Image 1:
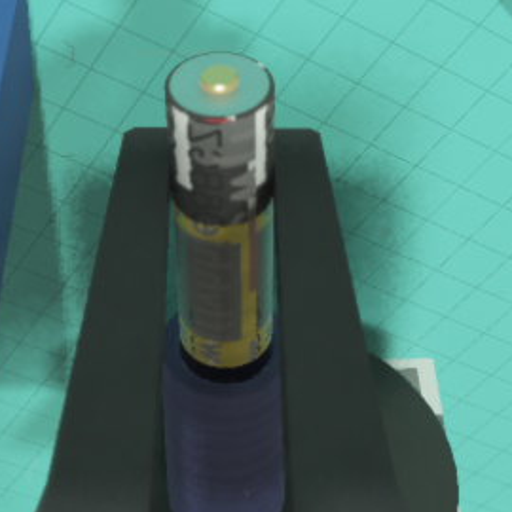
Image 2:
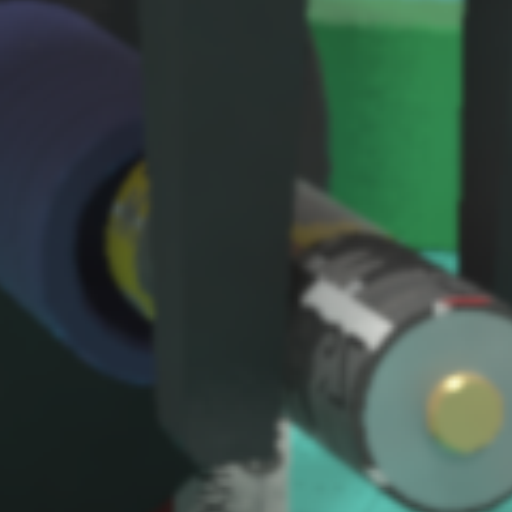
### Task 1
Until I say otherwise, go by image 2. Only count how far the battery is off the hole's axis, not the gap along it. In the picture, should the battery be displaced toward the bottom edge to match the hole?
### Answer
Yes

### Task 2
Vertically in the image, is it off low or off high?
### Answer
High
